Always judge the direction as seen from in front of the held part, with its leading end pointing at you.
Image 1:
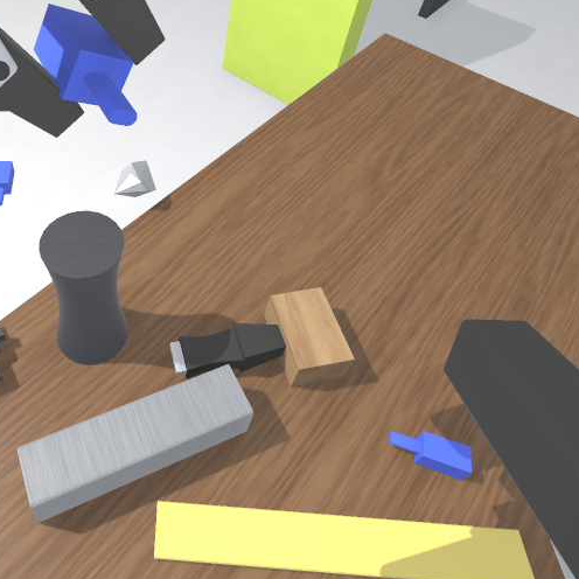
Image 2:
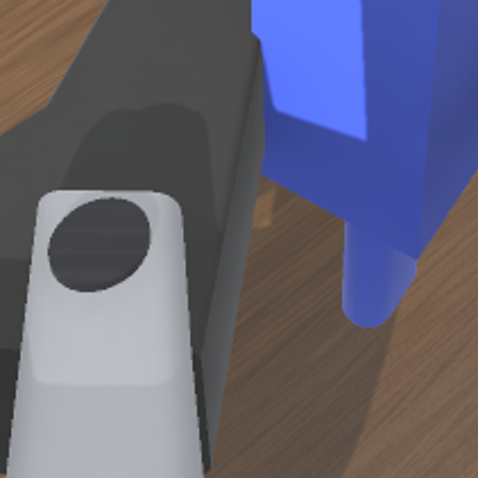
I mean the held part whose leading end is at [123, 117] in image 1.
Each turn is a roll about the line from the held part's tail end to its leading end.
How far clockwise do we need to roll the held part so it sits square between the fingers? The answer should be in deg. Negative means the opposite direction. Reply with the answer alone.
30
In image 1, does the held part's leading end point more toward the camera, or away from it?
Toward
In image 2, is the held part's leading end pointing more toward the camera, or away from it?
Away
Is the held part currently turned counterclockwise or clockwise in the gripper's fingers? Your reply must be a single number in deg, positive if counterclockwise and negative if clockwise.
30
